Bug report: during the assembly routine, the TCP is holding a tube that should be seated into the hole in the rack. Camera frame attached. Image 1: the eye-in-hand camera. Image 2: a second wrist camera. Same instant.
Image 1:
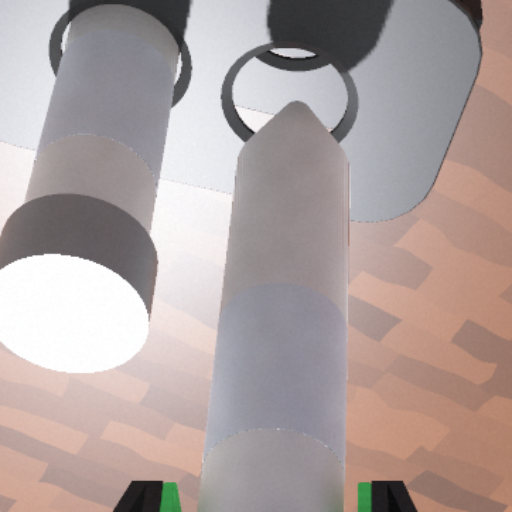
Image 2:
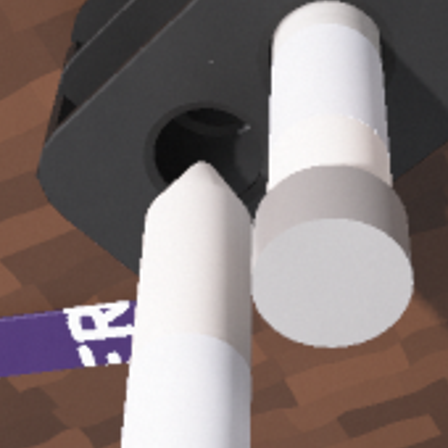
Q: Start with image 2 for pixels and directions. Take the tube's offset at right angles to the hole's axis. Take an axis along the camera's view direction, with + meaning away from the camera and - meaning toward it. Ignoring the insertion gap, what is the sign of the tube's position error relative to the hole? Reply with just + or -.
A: +
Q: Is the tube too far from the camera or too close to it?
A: Too far from the camera, by 1.0 mm.
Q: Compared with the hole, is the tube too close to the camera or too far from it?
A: Too far
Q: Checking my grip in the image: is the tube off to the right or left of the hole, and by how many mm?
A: Left, 0.7 mm
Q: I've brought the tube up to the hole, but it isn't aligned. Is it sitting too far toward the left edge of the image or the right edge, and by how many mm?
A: The left edge, 0.7 mm
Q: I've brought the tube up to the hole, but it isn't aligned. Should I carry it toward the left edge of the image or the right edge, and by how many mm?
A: The right edge, 0.7 mm
